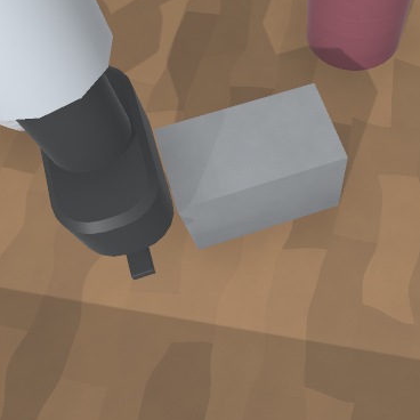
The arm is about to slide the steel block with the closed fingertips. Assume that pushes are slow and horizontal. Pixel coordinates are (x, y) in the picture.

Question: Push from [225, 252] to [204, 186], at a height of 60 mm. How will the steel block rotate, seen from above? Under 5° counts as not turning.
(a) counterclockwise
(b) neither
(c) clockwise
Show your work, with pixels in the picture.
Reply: In the picture, it goes mostly up.
The center of mass is at [253, 170]. Projected to the push's height, it's at [250, 150].
The push's line passes left of the center of mass.
Pushing up, left of the center of mass, turns it clockwise.
Answer: c
